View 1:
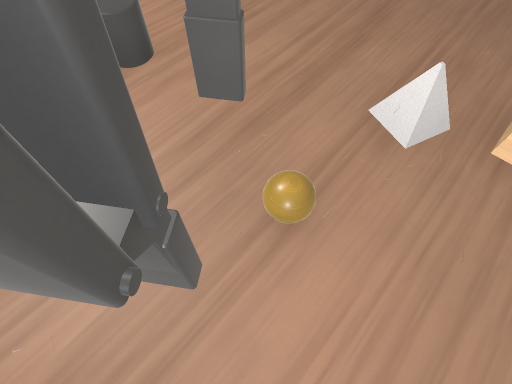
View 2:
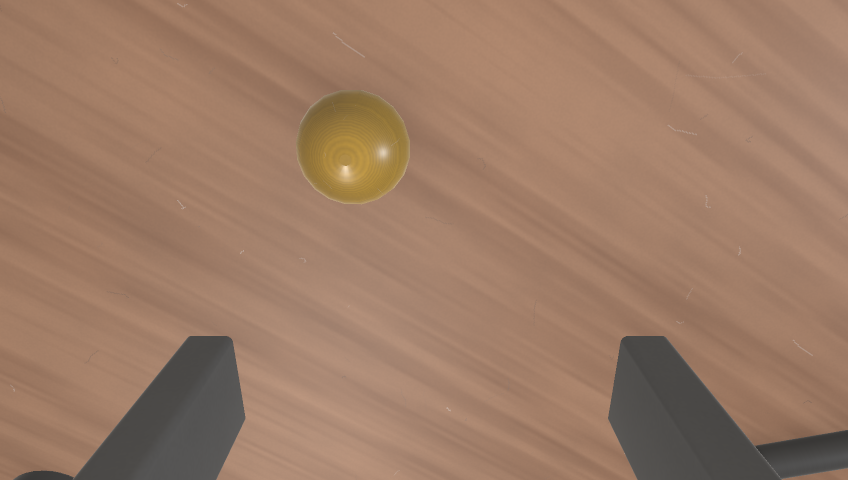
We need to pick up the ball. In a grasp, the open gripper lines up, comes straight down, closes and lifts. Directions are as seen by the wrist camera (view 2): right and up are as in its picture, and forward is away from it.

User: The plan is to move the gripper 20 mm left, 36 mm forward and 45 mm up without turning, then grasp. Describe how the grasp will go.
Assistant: It's held firmly, and lifts cleanly.
